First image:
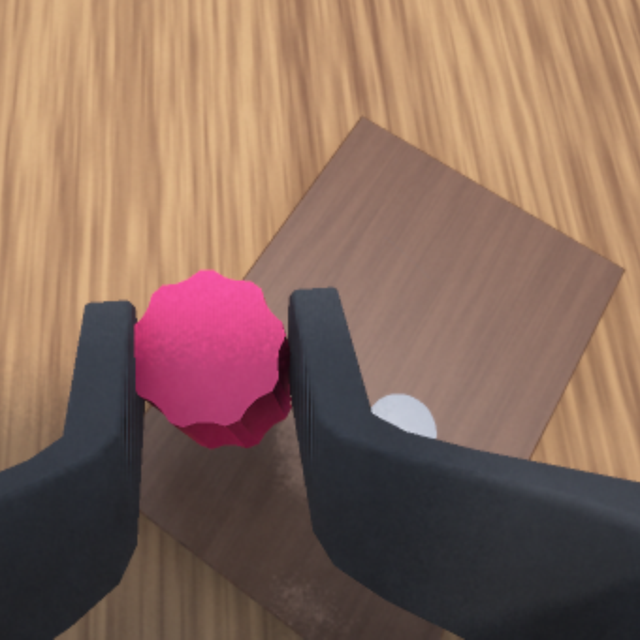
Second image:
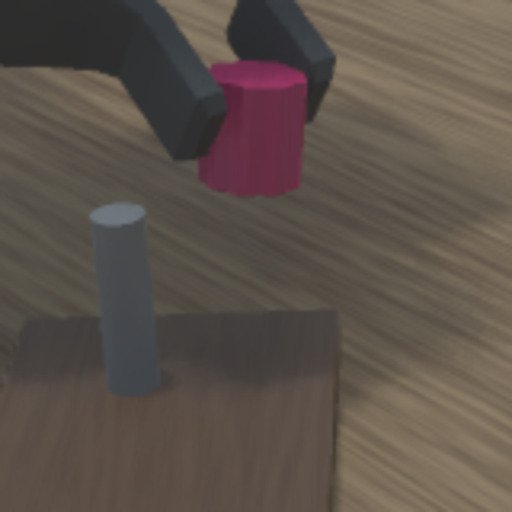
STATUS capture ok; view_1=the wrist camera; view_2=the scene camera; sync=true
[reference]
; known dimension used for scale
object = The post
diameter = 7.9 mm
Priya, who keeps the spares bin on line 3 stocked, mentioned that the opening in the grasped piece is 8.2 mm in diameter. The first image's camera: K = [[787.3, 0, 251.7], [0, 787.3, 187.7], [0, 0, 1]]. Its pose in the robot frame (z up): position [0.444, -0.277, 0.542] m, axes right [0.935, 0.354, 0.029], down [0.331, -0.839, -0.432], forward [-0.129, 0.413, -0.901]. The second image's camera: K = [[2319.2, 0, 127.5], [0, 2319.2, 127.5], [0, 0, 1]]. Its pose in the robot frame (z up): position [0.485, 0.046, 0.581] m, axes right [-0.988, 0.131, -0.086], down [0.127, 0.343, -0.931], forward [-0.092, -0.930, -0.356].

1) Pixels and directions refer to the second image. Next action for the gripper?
Swing the grasped piece's rear end 7.3 degrees left and 4.3 degrees to the near side, pivoting on its leading end. Move the grasped piece 19.2 mm left and 4.5 mm to the near side. Then guide it straight on.
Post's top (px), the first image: [401, 429]
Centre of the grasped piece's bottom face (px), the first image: [230, 381]
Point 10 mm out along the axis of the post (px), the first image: [420, 414]
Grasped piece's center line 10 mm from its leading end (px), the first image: [215, 360]
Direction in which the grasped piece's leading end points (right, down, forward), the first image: [0.12, 0.42, 0.90]
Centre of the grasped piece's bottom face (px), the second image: [249, 181]
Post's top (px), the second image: [117, 214]
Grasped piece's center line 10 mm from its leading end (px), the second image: [253, 114]
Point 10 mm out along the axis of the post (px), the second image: [111, 149]
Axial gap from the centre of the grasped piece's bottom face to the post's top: 1.5 mm
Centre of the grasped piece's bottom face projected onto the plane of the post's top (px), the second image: [250, 190]
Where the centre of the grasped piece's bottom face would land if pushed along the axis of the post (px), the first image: [230, 383]
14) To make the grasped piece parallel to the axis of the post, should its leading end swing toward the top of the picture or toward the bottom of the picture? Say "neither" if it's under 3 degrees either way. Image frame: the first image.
neither
